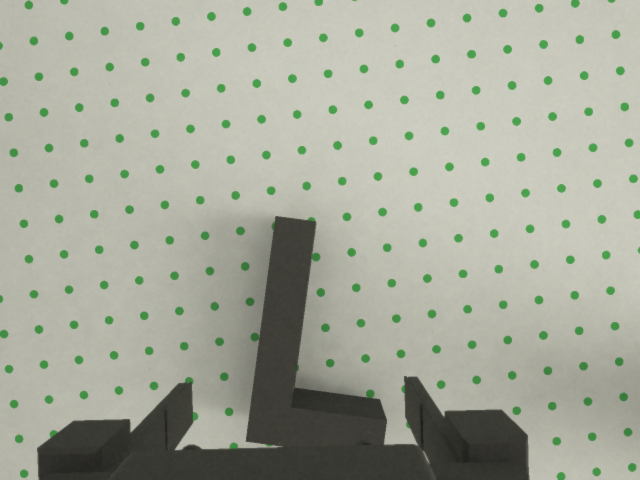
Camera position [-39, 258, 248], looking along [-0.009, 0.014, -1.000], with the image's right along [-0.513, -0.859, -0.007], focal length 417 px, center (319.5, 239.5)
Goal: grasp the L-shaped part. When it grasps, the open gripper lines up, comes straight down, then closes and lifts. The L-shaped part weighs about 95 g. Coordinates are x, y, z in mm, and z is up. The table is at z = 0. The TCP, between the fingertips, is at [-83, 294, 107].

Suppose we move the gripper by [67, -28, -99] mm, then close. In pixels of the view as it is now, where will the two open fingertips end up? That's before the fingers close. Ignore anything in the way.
[228, 208] and [353, 204]

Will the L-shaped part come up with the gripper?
No.
